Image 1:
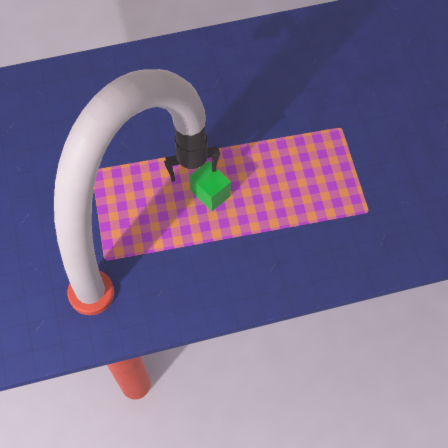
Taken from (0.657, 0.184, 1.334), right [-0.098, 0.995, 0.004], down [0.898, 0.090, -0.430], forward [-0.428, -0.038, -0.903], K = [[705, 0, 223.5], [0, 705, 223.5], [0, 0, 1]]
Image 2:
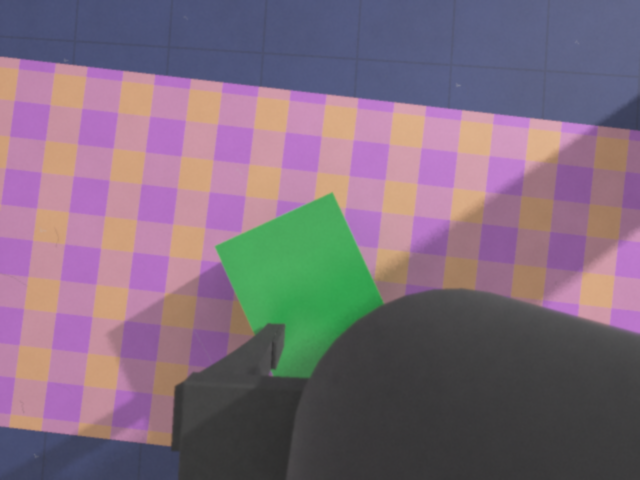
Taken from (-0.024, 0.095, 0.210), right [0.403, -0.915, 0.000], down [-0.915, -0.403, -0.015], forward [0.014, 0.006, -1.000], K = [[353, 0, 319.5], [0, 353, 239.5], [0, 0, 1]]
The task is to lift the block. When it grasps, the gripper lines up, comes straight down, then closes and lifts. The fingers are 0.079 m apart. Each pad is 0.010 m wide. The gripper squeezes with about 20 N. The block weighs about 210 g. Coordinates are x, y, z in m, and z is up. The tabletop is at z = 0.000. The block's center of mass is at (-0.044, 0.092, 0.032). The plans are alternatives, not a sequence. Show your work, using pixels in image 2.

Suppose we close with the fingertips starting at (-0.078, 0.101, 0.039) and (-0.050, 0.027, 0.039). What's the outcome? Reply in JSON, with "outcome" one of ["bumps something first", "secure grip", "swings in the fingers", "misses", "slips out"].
Open fingertips: (264, 342) and (427, 351)
Their height above the table: 0.039 m
Way in: clear.
The fingers overlap it by 0.025 m from their tips.
They meet a corner or a slope.
That's too steep for friction to hold.
Answer: {"outcome": "slips out"}

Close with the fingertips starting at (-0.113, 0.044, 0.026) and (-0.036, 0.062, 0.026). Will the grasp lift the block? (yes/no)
Open fingertips: (341, 443) and (369, 293)
Their height above the table: 0.026 m
Way in: a finger hits the block at (372, 300).
Answer: no

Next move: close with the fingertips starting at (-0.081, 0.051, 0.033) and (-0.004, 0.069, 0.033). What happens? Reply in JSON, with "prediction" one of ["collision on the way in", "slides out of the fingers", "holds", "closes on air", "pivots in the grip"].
Open fingertips: (355, 386) and (383, 231)
Their height above the table: 0.033 m
Way in: clear.
The fingers overlap it by 0.031 m from their tips.
They meet a corner or a slope.
That's too steep for friction to hold.
Answer: {"prediction": "slides out of the fingers"}

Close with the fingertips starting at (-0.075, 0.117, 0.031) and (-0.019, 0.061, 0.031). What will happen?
Open fingertips: (240, 321) and (385, 264)
Their height above the table: 0.031 m
Way in: clear.
The fingers overlap it by 0.034 m from their tips.
Width at the pads: 0.053 m
Once gripped, the pads press on it head-on.
Weight: about 210 g
Center of mass: (310, 285), 0.004 m horizontally from the middle of where it's gripped
The pads can hold that.
Answer: It's held firmly, and lifts cleanly.

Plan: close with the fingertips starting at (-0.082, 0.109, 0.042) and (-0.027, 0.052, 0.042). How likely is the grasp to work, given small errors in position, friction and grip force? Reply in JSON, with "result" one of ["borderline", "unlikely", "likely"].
Open fingertips: (244, 346) and (400, 288)
Their height above the table: 0.042 m
Way in: clear.
The fingers overlap it by 0.023 m from their tips.
Width at the pads: 0.054 m
Once gripped, the pads press on it about 5° from head-on.
Weight: about 210 g
Center of mass: (310, 285), 0.015 m horizontally from the middle of where it's gripped
The pads can hold that.
Answer: {"result": "likely"}
